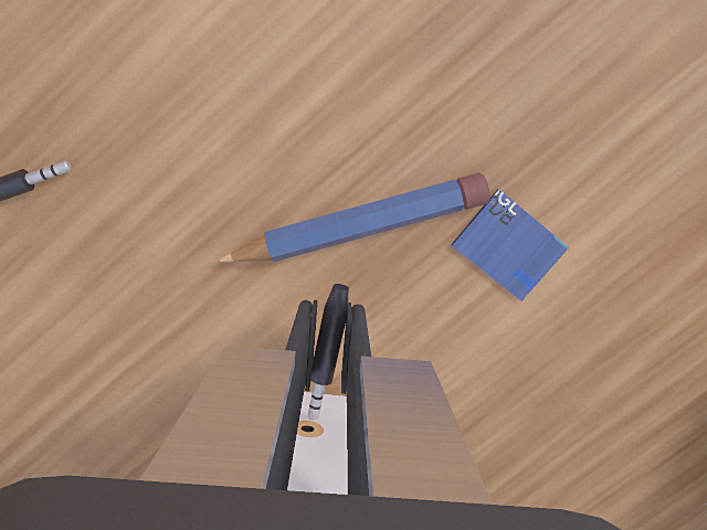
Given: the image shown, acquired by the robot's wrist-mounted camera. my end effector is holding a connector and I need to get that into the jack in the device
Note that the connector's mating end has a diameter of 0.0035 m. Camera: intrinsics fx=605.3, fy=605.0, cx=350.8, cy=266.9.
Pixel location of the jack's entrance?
(307, 428)
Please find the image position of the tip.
(312, 417)
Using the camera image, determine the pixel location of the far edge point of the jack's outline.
(308, 425)
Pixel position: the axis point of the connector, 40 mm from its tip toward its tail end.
(337, 301)
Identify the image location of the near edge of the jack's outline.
(307, 432)
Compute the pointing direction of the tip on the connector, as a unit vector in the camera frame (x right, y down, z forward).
[-0.20, 0.92, 0.32]
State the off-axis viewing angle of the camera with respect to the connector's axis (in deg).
57°
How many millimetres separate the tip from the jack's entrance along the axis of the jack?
2.4 mm
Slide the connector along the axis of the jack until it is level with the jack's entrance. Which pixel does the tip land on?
(311, 424)
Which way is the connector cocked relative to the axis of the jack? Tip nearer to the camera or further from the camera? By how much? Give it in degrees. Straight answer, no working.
further, 5°
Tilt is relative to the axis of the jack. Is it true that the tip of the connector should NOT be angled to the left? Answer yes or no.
yes
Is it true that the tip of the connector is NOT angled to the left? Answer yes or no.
no
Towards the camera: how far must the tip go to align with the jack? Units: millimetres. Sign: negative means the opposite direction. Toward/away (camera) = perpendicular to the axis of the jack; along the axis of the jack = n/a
2.8
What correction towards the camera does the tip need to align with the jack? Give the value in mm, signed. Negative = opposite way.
2.8
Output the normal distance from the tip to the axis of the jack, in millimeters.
3.0 mm
